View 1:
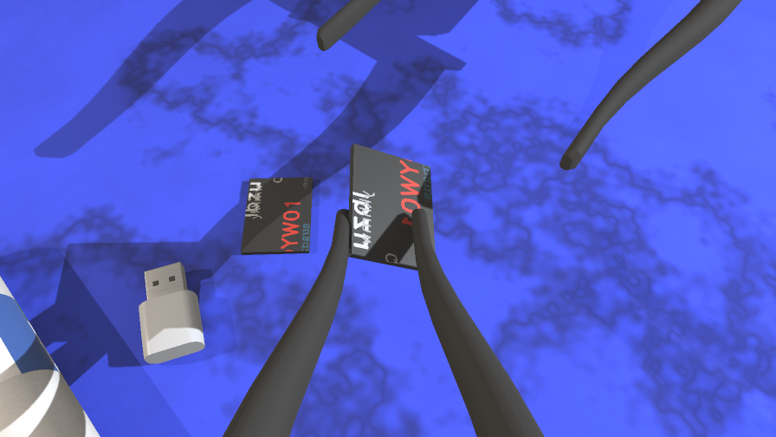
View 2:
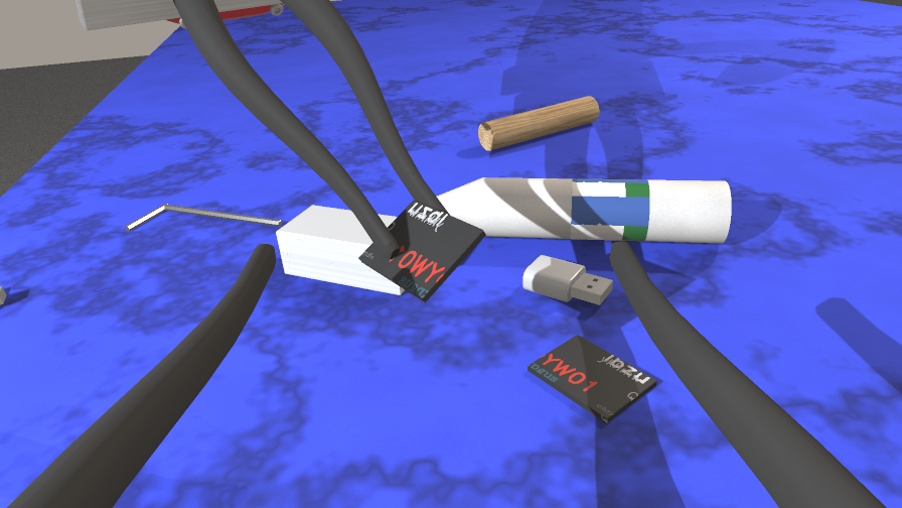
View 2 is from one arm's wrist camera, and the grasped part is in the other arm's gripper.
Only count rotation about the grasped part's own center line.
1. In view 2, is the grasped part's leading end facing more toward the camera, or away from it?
Toward
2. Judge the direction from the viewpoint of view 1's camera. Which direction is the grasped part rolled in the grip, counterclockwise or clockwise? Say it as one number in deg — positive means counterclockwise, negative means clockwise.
-28
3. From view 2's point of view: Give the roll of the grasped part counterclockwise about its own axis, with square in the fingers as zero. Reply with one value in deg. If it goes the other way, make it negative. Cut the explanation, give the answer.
28
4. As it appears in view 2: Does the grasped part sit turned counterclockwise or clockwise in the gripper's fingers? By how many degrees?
Counterclockwise, 28°
